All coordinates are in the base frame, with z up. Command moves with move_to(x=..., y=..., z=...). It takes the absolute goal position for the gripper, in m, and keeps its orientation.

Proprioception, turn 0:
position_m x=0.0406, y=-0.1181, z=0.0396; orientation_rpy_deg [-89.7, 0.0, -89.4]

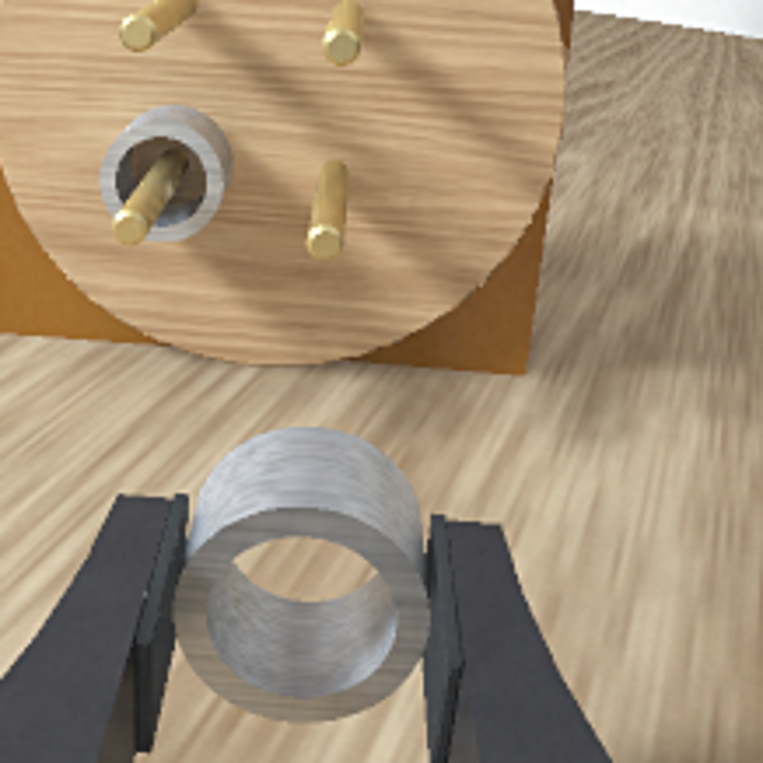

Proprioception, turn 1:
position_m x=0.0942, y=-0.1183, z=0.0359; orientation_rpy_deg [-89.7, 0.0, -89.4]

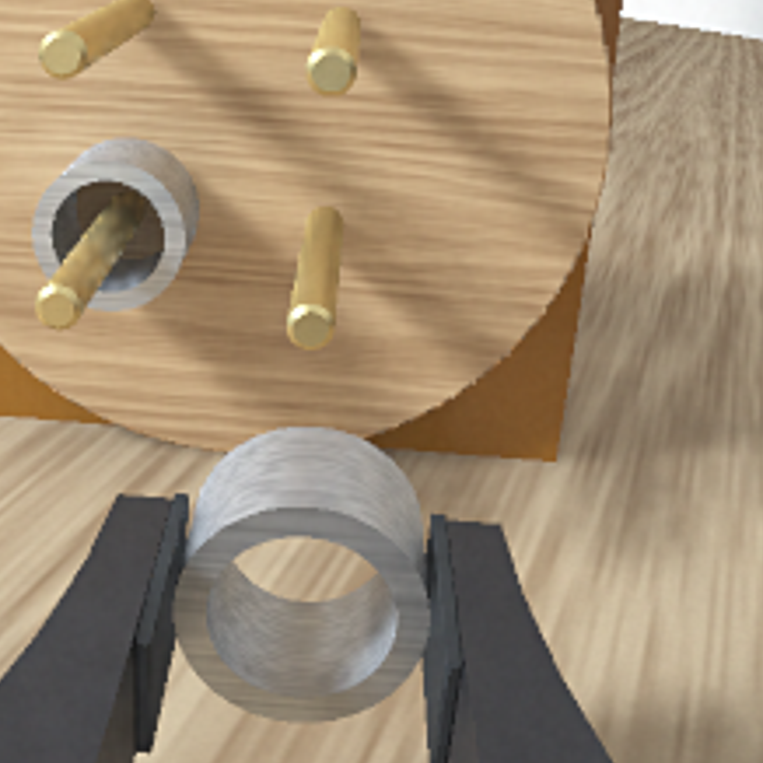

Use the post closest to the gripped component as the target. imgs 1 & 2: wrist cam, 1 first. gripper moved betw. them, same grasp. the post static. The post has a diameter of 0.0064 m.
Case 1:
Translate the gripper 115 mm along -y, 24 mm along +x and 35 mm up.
move_to(x=0.1182, y=-0.2333, z=0.0709)

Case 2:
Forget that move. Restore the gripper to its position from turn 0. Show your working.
Now at x=0.0942, y=-0.1183, z=0.0359
Move by x=-0.0536, y=0.0002, z=0.0037
x: 0.0942 - 0.0536 = 0.0406
y: -0.1183 + 0.0002 = -0.1181
z: 0.0359 + 0.0037 = 0.0396
Final answer: move_to(x=0.0406, y=-0.1181, z=0.0396)
